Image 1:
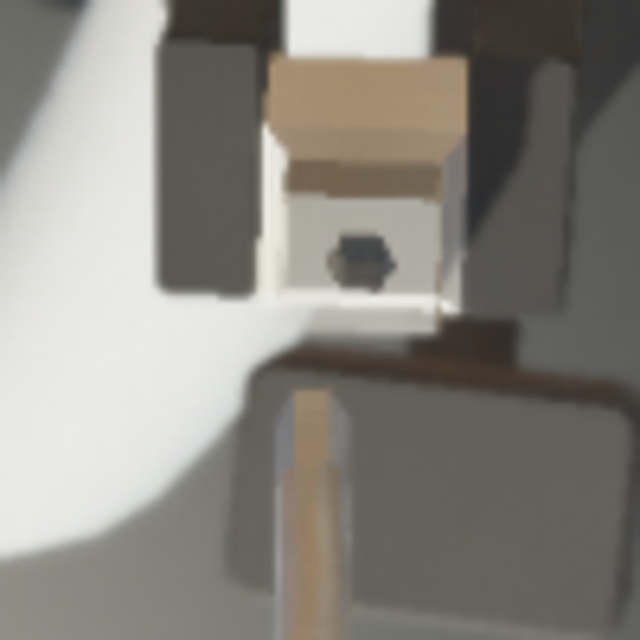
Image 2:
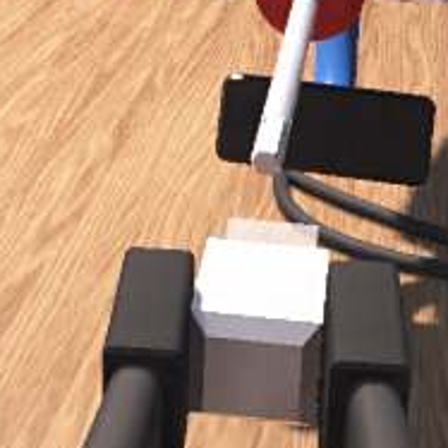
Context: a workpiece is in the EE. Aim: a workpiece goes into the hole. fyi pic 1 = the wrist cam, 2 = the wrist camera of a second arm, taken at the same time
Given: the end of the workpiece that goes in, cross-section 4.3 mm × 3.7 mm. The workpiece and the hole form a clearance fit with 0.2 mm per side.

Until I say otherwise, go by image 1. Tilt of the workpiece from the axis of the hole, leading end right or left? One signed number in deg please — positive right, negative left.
-2
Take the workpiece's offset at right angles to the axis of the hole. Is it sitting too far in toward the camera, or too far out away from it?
Too far out away from it
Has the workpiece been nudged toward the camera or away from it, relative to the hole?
Away from it
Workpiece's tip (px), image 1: (312, 414)
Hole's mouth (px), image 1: (360, 263)
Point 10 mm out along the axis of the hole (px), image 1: (358, 324)
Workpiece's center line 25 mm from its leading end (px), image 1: (313, 620)
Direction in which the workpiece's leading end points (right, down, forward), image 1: [0.04, -0.43, 0.90]
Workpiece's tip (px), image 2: (266, 164)
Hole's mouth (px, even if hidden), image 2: (271, 256)
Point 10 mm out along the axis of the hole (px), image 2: (278, 214)
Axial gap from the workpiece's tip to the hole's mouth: 20 mm
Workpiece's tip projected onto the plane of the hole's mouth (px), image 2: (250, 243)
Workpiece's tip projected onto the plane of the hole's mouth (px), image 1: (320, 282)
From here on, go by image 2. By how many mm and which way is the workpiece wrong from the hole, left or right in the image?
3 mm left
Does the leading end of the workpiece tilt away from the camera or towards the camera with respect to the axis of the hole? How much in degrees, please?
Away, 2°
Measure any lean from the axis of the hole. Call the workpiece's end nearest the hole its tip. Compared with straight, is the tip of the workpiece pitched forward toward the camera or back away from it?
The tip is pitched back away from the camera.
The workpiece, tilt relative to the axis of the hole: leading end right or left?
Left
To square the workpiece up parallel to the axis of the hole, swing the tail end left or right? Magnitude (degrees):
Left, 2°
